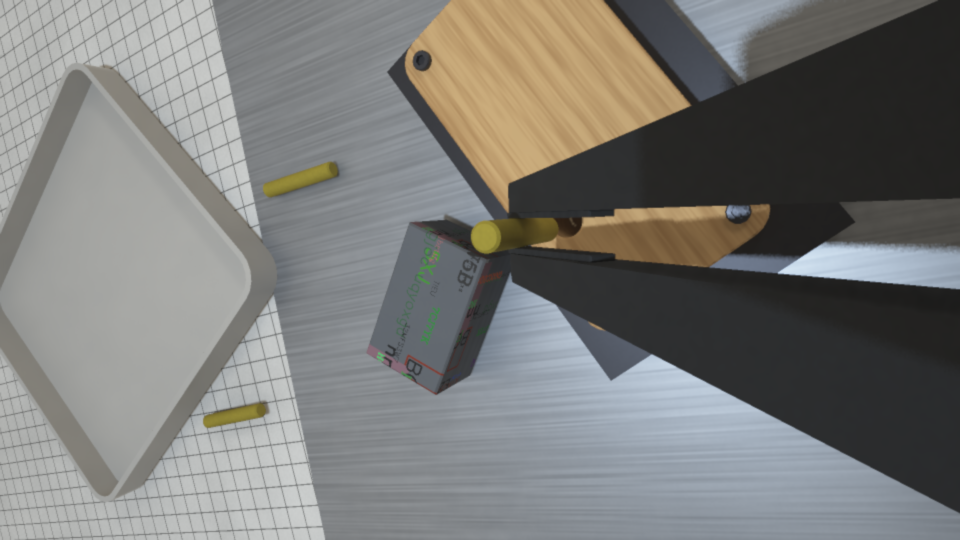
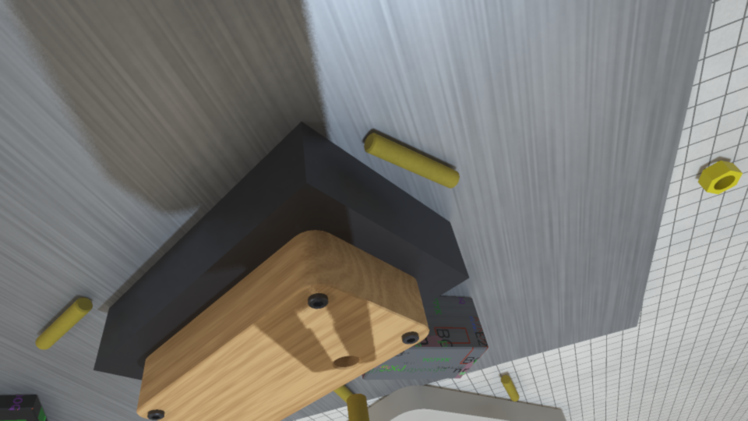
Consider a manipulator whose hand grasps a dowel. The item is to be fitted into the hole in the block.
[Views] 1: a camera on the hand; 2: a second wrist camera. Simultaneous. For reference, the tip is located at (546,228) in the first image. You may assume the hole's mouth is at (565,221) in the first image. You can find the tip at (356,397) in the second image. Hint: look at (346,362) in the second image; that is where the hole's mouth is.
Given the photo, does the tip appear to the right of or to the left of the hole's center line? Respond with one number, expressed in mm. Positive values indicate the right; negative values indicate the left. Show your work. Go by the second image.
Tip at (356,397), hole at (346,362)
Gap along the axis ≈ 9.5 mm
Pushed straight in, it lands at (351,363)
Its miss has a component of 4.9 px to the right
Scale that way ≈ 3.58 px/mm
Offset = 4.9 / 3.58 = 1.4 mm
Answer: 1.4

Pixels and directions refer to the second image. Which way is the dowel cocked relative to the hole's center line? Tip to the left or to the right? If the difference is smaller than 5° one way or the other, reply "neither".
neither

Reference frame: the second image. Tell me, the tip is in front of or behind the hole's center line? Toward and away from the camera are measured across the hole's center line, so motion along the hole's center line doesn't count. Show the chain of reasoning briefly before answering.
The second image: tip at (356,397), hole at (346,362)
The first image: tip at (546,228), hole at (565,221)
Let g be the gap along the axis, d the offset away from the second image's camera, and s the offset to the right in the second image
s ≈ 1.4 mm
In the second image it looks 9.0 mm out along the axis: 0.9 g + 0.43 d = 9.0
In the first image it looks 3.9 mm out along the axis: 0.31 g + 0.94 d + 0.18 s = 3.9
Solving: g = 9.7 mm, d = 0.7 mm
Answer: Behind
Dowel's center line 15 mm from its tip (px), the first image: (519,232)
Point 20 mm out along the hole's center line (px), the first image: (532,224)
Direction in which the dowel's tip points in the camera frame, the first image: [0.44, -0.10, 0.89]
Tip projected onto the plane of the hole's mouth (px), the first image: (561,226)

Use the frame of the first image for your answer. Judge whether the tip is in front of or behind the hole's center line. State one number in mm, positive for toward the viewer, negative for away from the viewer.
-1.1

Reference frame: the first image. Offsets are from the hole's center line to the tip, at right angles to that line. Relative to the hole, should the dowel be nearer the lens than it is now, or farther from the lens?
Nearer
